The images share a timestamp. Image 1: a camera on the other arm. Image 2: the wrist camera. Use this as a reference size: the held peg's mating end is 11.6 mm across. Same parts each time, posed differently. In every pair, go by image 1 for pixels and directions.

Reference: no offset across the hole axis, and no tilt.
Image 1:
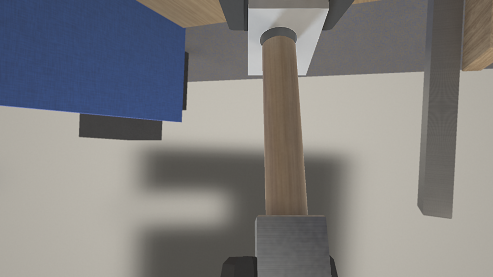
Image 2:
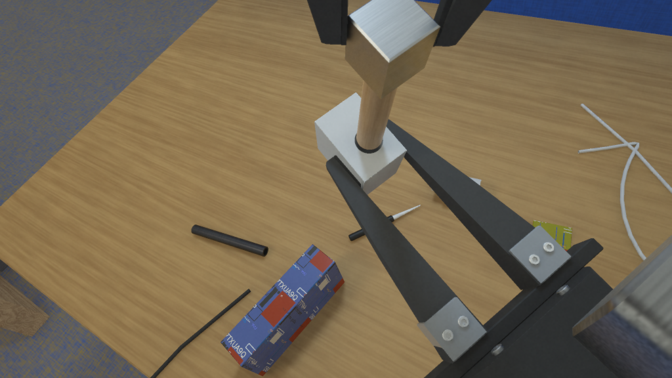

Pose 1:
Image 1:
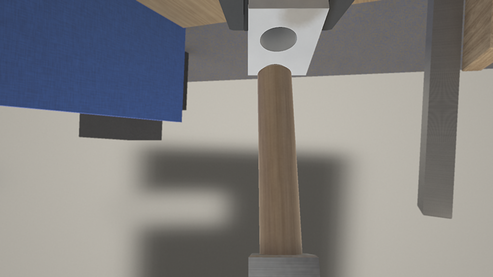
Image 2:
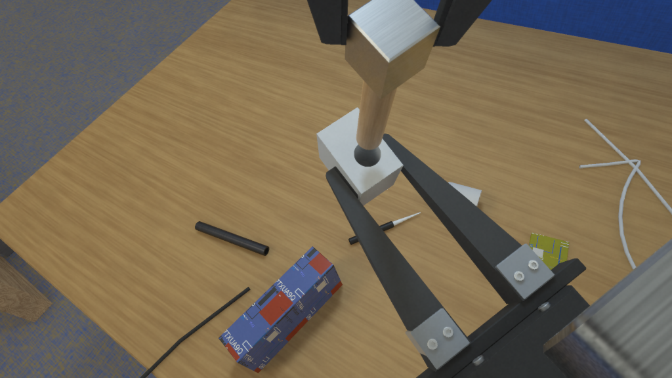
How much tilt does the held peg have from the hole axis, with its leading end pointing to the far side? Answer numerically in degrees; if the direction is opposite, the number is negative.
0.0
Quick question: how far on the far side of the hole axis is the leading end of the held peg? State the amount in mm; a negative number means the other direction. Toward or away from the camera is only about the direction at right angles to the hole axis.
2.4

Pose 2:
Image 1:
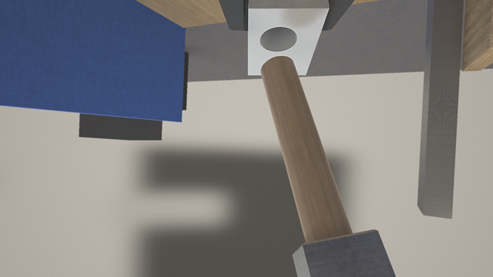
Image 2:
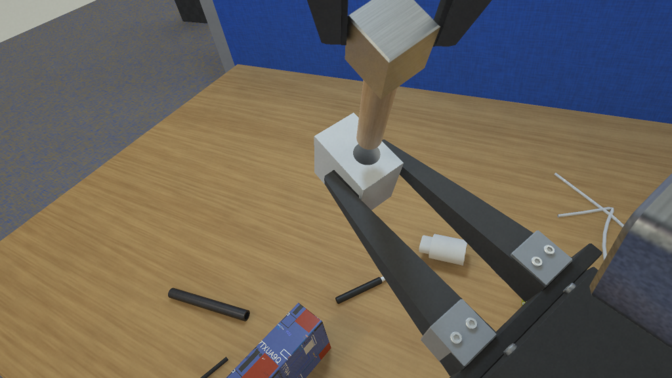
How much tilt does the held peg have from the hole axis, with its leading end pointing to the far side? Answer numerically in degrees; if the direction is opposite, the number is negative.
7.2
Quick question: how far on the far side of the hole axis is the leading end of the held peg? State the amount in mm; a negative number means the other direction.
1.1

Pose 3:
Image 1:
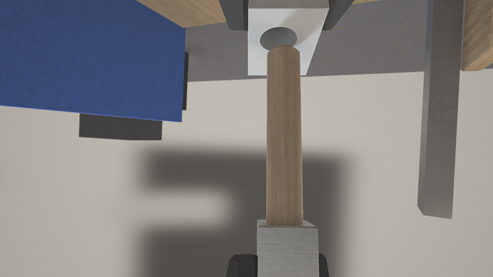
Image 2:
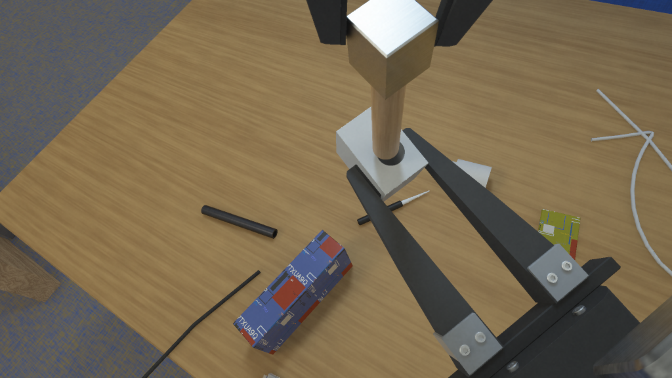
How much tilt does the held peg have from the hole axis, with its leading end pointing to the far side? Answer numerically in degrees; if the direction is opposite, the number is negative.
-10.2
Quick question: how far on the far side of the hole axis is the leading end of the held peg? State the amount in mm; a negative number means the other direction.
2.1

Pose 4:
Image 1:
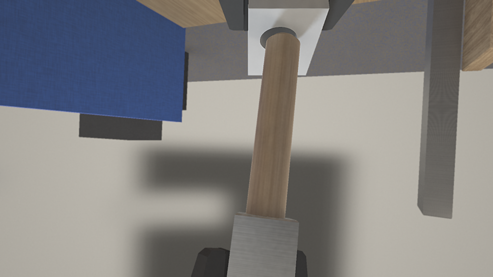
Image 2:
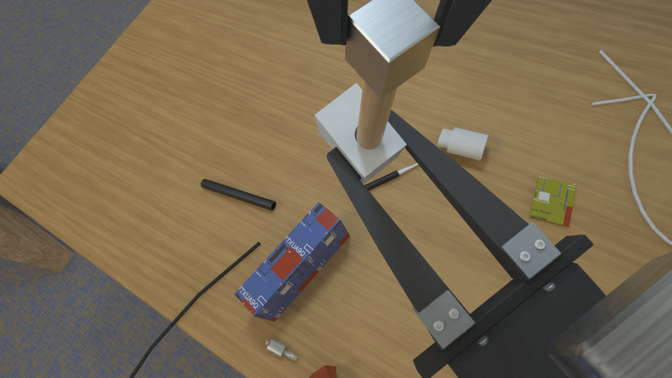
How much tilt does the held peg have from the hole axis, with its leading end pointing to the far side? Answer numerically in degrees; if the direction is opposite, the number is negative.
-5.8
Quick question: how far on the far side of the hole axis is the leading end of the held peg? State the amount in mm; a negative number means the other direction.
-1.6

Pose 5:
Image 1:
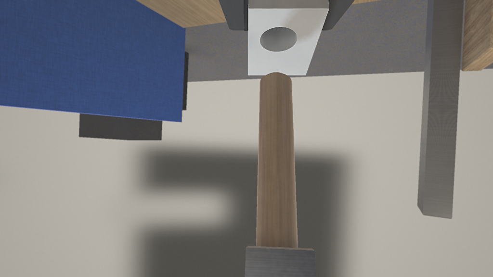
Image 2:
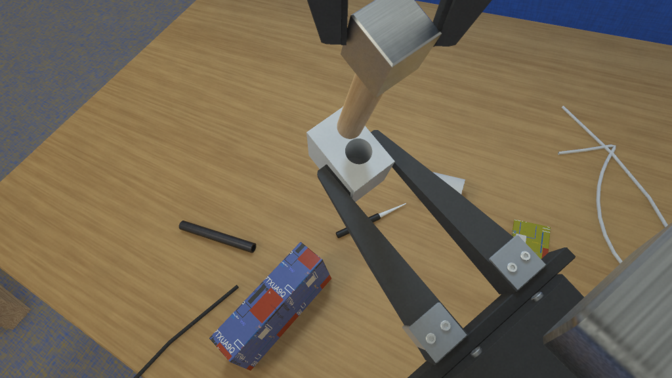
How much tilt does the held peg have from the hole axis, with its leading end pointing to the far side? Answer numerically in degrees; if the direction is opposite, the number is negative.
5.8
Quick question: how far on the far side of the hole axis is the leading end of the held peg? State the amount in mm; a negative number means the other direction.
8.9
